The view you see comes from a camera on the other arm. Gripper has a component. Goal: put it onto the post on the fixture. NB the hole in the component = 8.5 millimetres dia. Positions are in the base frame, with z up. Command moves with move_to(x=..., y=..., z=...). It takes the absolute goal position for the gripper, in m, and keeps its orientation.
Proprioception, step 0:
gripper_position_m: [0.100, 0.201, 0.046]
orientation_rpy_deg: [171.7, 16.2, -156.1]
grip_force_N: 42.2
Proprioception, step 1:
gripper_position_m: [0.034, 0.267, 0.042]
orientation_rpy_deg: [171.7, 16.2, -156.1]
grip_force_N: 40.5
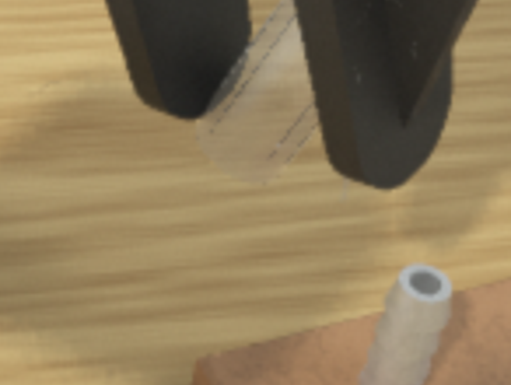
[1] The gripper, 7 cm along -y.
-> move_to(x=0.034, y=0.197, z=0.042)
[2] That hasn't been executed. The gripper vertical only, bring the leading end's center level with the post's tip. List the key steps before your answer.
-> Now at [0.034, 0.267, 0.042]
Move by [0.000, 0.000, -0.004]
x: 0.034 + 0.000 = 0.034
y: 0.267 + 0.000 = 0.267
z: 0.042 - 0.004 = 0.038
=> move_to(x=0.034, y=0.267, z=0.038)
